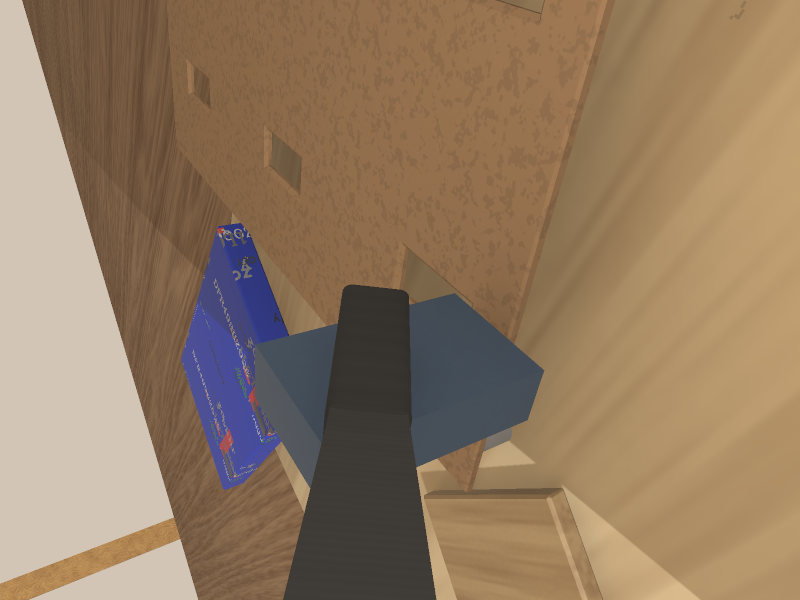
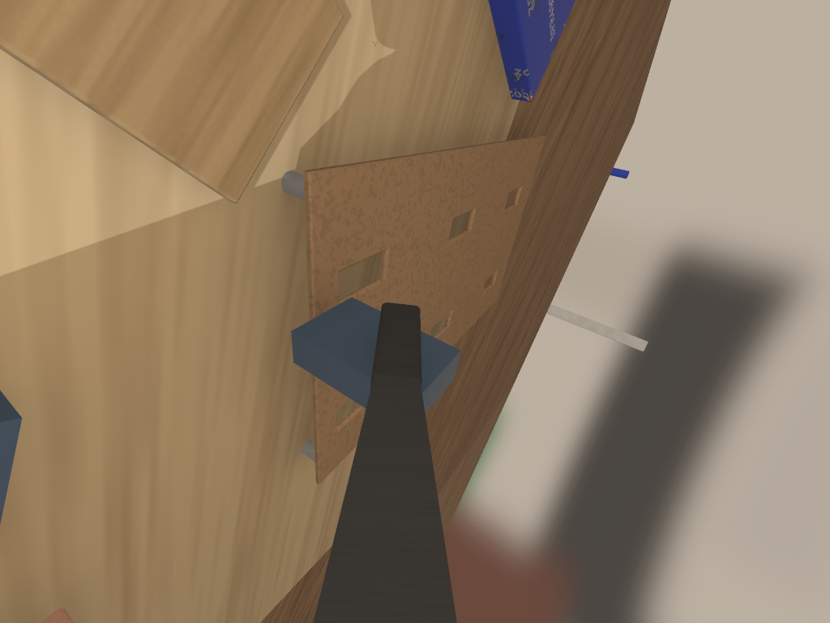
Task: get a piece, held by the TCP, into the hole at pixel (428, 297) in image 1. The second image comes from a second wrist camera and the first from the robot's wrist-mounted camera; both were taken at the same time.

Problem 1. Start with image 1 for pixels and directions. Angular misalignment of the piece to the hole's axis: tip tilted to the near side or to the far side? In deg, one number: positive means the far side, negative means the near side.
0
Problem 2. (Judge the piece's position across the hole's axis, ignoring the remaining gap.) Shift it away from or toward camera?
Away
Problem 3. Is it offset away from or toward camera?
Toward
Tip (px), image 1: [489, 353]
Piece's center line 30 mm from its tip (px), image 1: [287, 421]
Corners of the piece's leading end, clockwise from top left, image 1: [454, 293], [544, 370], [527, 420], [444, 340]
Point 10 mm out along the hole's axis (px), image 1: [377, 310]
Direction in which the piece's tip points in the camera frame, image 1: [0.83, -0.21, 0.51]
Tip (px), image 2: [324, 327]
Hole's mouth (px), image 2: [365, 276]
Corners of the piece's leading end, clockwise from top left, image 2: [291, 331], [351, 297], [350, 325], [293, 362]
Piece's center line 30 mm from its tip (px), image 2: [435, 389]
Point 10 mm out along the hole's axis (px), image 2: [395, 289]
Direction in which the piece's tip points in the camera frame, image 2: [-0.83, -0.39, 0.39]
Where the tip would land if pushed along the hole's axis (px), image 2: [310, 320]
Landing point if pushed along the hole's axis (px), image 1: [513, 345]
